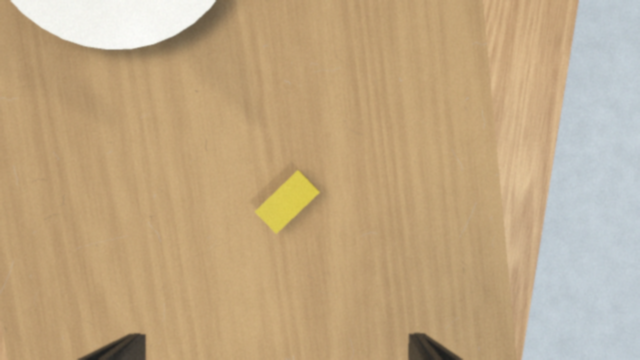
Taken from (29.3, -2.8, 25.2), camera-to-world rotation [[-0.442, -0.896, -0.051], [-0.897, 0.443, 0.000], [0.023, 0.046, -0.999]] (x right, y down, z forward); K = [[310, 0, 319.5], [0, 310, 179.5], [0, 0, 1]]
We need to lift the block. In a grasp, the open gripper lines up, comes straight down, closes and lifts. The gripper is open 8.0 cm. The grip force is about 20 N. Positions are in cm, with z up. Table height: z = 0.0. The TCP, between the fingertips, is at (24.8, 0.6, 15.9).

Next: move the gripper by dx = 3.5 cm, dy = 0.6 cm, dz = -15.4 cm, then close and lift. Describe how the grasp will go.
It's held firmly, and lifts cleanly.

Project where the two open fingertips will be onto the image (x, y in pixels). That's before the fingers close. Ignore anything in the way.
(222, 198) and (322, 199)
